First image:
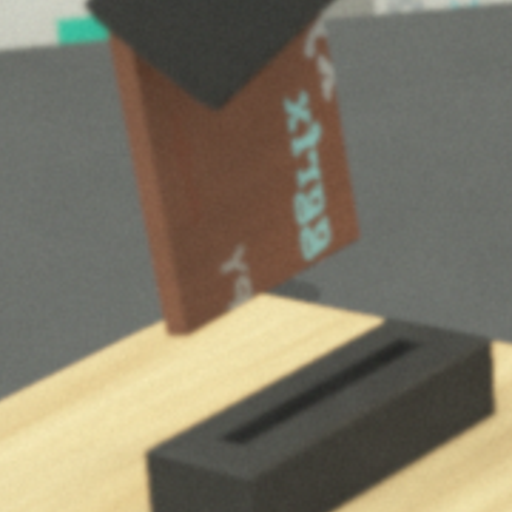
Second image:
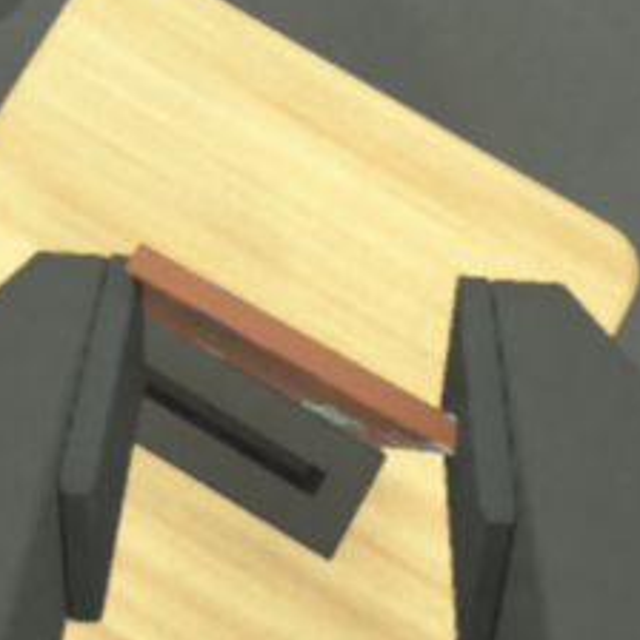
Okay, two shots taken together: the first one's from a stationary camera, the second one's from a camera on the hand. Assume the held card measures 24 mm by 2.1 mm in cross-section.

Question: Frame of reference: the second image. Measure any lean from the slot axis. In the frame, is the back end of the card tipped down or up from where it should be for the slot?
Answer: up
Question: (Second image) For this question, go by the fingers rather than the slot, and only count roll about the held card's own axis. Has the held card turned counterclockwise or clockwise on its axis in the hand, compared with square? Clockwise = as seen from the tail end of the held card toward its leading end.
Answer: Clockwise
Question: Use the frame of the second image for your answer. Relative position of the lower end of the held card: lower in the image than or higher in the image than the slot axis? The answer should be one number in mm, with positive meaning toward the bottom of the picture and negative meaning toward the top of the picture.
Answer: -4.8
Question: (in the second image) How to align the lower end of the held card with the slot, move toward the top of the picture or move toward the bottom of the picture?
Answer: Down
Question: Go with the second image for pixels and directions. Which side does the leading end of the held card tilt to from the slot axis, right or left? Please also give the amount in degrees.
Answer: Left, 1.9 degrees
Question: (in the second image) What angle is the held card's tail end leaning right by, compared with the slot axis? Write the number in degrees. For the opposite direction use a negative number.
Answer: 1.9
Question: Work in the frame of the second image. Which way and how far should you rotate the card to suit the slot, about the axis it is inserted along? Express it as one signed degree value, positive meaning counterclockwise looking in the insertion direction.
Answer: -1.6°
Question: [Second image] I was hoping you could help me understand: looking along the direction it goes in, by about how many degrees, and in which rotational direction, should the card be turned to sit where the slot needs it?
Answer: 1.6° clockwise
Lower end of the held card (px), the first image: (267, 286)
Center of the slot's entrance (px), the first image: (323, 390)
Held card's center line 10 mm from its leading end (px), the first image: (245, 170)
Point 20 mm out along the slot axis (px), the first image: (309, 153)
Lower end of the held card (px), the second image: (262, 367)
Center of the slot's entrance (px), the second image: (205, 416)
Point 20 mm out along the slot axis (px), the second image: (202, 444)
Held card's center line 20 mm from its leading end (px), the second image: (280, 355)
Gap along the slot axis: 7.1 mm
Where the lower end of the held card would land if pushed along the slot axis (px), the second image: (260, 361)
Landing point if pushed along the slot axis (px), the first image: (272, 367)
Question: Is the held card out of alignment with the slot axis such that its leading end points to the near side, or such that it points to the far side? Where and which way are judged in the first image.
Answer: Near side
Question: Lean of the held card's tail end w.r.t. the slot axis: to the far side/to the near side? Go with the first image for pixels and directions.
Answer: Far side
